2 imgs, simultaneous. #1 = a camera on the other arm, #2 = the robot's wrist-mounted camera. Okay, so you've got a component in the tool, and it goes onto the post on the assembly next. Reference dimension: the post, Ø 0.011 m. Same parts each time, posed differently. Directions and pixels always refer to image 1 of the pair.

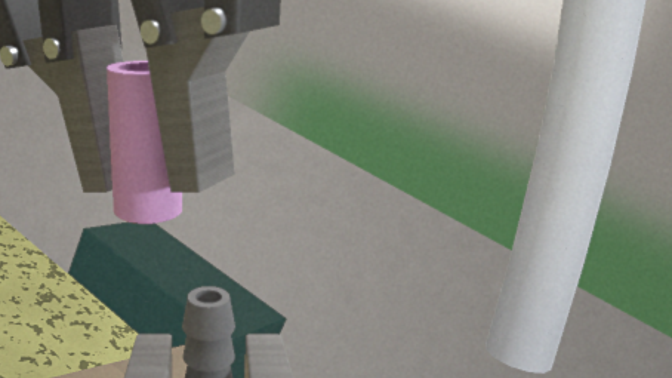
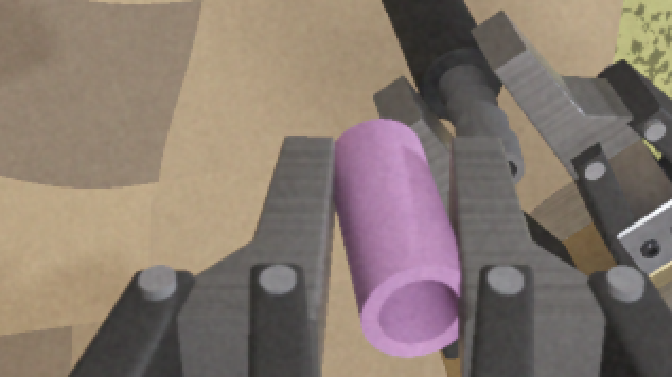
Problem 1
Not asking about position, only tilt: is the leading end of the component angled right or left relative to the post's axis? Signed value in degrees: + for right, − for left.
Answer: 0

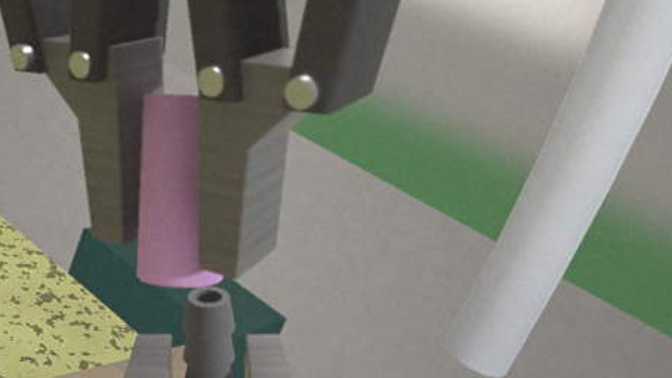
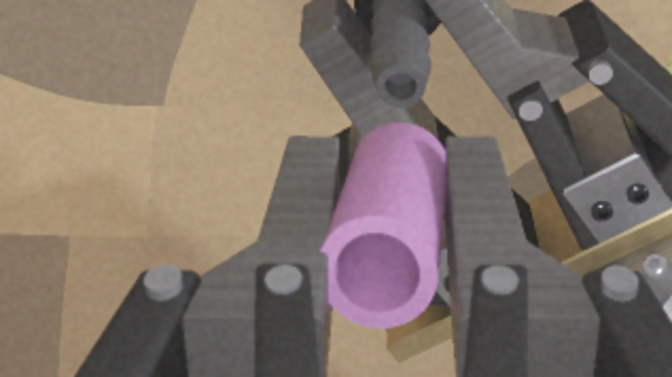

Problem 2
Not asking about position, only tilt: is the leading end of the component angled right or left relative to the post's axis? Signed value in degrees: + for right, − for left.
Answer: -3

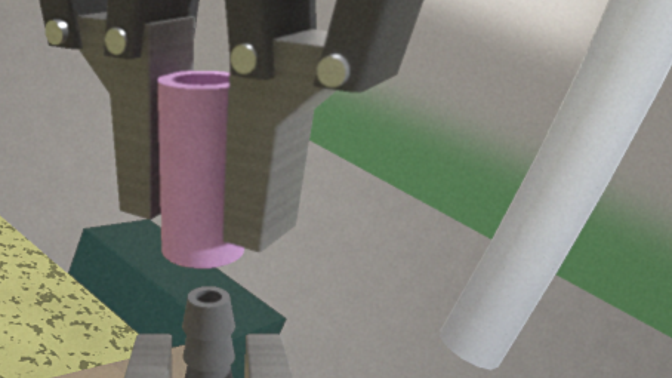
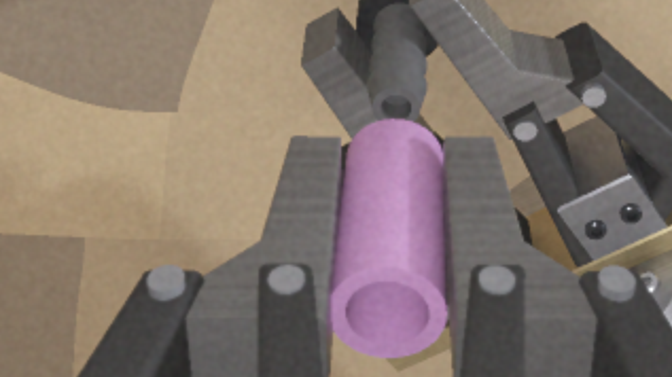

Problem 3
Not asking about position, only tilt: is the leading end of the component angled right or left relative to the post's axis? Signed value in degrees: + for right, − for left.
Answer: 0

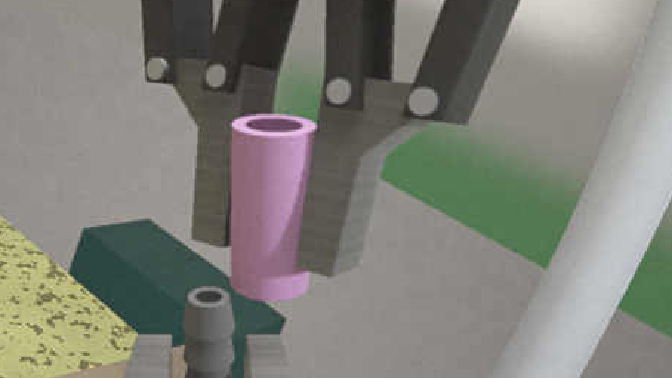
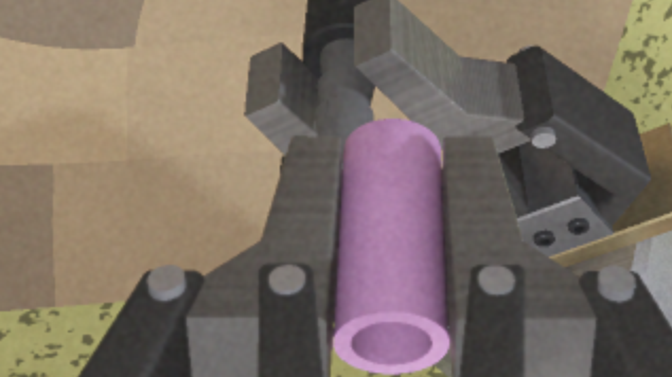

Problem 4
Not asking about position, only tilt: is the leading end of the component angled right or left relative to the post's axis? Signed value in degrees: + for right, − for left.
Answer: 0
